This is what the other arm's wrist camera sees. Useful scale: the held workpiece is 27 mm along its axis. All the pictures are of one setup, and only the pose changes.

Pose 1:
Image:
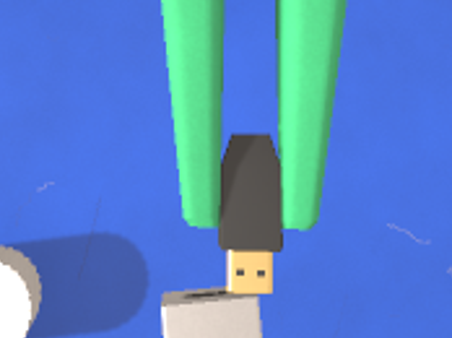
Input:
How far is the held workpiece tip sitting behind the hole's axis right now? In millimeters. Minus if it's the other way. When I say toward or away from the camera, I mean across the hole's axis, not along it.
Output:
-4.3
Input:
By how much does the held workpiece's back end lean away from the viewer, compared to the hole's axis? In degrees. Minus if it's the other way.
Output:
3
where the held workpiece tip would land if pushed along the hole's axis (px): (250, 296)

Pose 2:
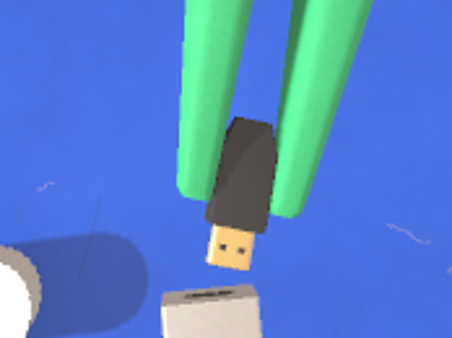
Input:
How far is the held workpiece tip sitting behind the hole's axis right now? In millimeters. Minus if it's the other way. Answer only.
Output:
1.7
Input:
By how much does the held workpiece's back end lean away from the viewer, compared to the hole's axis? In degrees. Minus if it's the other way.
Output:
0
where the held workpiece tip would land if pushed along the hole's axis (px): (229, 290)

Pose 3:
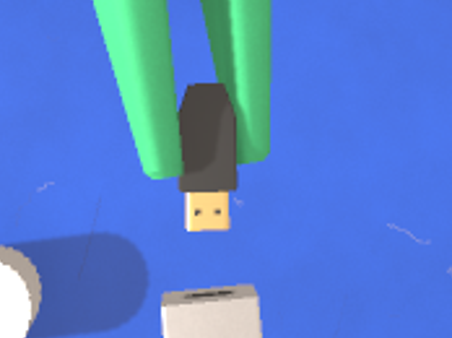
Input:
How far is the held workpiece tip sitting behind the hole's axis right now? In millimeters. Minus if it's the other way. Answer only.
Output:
1.9
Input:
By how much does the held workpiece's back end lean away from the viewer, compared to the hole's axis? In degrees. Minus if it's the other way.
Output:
-1
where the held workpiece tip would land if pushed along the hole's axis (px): (212, 292)

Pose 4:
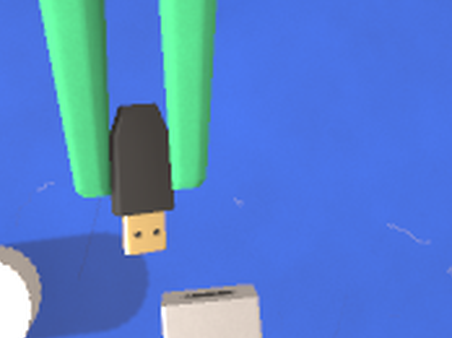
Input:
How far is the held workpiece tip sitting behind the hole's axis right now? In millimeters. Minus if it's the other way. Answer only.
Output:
2.3
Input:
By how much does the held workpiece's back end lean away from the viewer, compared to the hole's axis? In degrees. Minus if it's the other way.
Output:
0
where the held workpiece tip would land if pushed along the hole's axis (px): (148, 298)

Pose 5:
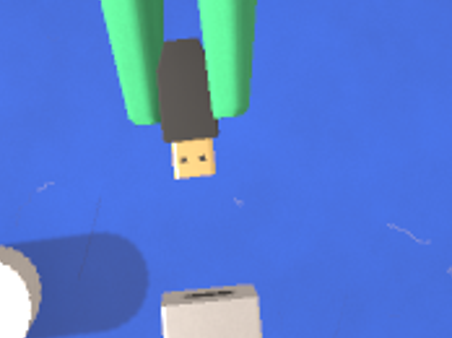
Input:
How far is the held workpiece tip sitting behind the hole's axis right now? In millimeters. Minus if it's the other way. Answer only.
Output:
5.5
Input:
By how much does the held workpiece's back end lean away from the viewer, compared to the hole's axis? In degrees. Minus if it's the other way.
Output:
0
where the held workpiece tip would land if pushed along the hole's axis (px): (204, 288)

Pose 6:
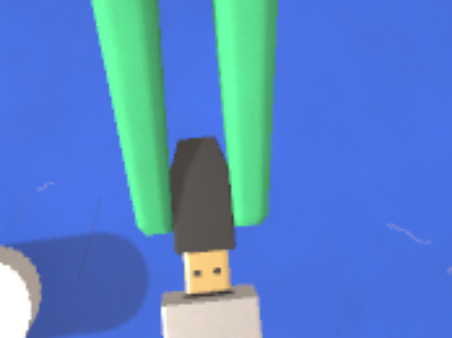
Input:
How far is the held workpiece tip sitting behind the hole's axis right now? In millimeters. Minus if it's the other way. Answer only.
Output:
0.0
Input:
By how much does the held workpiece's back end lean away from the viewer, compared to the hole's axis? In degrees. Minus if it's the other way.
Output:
0
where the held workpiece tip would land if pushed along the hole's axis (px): (208, 294)

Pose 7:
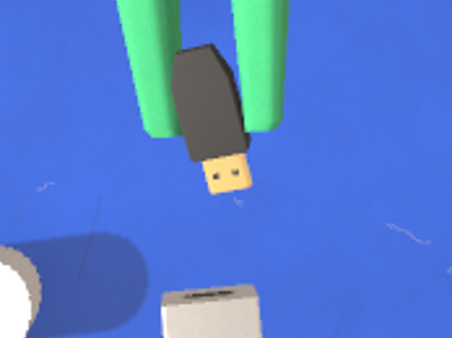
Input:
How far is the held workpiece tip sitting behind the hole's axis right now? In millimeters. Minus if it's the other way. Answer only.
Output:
-2.9
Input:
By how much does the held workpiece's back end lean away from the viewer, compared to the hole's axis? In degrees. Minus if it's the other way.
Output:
-17
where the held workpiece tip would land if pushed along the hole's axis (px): (241, 295)
